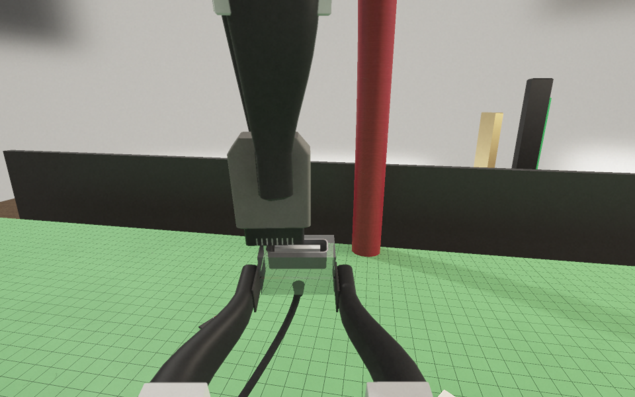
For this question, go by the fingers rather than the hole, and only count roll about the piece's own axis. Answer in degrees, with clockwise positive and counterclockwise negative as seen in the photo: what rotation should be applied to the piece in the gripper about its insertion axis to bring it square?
-13°
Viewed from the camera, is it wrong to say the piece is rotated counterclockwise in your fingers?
Yes
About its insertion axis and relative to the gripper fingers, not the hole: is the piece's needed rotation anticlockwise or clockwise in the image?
anticlockwise
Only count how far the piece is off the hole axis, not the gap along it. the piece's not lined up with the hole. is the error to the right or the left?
to the left
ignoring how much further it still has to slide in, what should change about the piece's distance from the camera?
make it closer
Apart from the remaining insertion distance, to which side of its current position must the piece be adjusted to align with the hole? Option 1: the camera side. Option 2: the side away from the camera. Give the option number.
1
